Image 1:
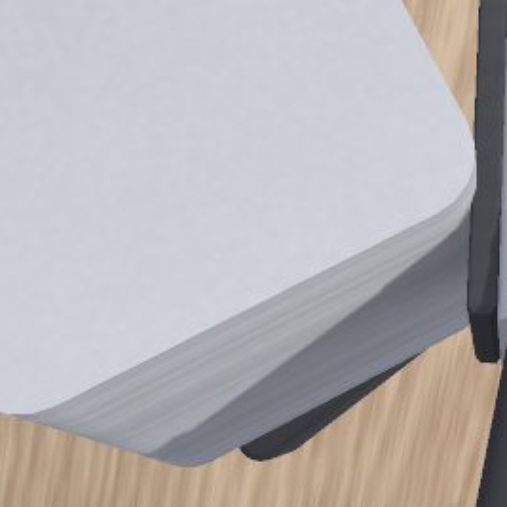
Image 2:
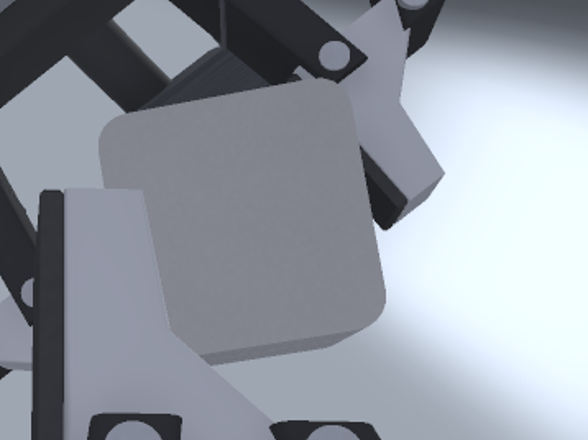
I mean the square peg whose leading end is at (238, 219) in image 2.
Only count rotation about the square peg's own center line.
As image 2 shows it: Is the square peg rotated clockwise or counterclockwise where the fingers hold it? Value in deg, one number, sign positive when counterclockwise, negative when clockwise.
-29
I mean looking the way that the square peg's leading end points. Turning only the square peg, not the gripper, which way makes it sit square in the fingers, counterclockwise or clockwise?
clockwise
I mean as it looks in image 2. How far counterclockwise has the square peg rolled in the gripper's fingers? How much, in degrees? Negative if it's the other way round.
-29
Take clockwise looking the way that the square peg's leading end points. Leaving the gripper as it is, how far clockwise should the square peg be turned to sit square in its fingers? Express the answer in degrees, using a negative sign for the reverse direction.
29
